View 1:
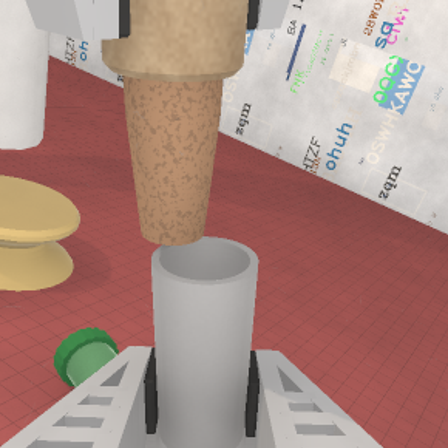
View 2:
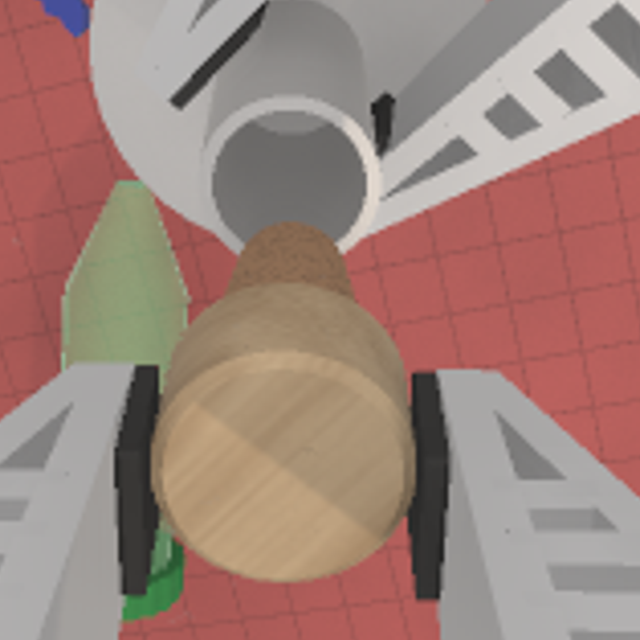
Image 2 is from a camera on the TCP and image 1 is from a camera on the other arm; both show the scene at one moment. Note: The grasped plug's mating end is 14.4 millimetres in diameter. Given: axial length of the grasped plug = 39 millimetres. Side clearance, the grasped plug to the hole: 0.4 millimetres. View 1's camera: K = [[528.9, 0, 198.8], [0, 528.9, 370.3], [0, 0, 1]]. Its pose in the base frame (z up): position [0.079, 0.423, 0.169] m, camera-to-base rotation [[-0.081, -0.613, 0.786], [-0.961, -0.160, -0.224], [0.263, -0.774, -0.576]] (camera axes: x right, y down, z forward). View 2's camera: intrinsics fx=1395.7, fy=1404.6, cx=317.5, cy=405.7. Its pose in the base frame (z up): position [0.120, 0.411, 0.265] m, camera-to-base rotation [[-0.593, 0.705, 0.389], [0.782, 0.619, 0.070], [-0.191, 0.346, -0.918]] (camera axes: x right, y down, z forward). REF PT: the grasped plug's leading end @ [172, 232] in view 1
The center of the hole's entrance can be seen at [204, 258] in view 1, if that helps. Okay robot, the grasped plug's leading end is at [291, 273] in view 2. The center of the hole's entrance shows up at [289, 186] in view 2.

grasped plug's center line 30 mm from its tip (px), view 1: [173, 27]
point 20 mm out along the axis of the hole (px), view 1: [207, 130]
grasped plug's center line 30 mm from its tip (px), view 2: [285, 419]
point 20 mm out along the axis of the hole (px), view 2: [288, 269]
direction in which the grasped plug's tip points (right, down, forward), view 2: [0.00, -0.47, 0.88]
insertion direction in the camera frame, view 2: [-0.01, -0.49, 0.87]
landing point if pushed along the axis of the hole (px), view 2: [291, 265]
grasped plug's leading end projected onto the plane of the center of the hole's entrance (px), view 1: [172, 242]

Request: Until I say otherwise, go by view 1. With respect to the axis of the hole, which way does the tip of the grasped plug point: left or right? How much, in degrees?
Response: left, 1.3°

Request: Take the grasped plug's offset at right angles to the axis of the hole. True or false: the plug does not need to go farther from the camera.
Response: True

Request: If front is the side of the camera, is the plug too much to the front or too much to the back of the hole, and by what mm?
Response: Too much to the back, 6.4 mm.
